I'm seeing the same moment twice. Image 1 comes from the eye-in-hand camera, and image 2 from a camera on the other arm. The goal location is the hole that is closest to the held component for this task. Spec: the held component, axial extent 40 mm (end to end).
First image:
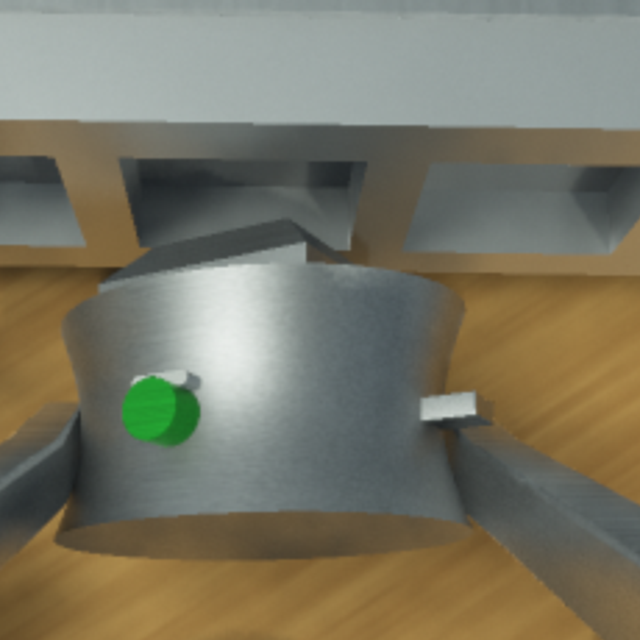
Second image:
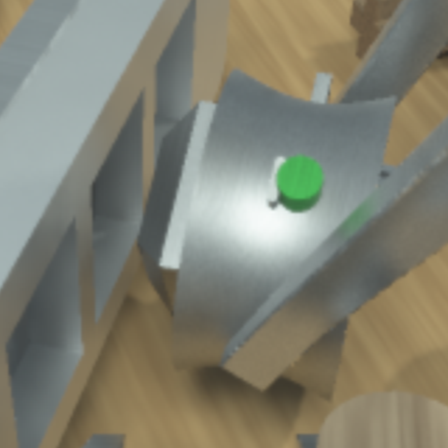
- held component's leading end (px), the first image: [257, 256]
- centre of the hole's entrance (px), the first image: [243, 208]
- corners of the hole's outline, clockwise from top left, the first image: [117, 157], [367, 161], [348, 250], [139, 247]
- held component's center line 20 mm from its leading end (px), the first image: [258, 394]
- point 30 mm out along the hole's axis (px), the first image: [239, 416]
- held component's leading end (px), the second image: [156, 212]
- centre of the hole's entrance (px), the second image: [119, 207]
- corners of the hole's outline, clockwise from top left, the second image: [143, 86], [142, 225], [95, 325], [90, 185]
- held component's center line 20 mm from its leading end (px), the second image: [258, 231]
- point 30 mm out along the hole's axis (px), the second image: [274, 238]
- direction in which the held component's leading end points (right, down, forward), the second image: [-0.97, -0.21, 0.11]
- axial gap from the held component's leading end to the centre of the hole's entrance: 6.6 mm
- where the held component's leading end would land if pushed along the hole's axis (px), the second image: [122, 205]
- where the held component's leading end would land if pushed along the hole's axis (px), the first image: [258, 211]
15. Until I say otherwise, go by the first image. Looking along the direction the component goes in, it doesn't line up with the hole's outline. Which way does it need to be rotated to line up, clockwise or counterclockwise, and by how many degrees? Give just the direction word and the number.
clockwise 30
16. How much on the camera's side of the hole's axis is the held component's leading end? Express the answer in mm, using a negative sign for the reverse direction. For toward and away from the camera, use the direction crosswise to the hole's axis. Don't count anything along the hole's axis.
-1.2
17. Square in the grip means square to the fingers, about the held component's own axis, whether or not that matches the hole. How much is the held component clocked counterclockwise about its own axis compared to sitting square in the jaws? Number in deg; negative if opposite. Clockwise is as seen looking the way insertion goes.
30
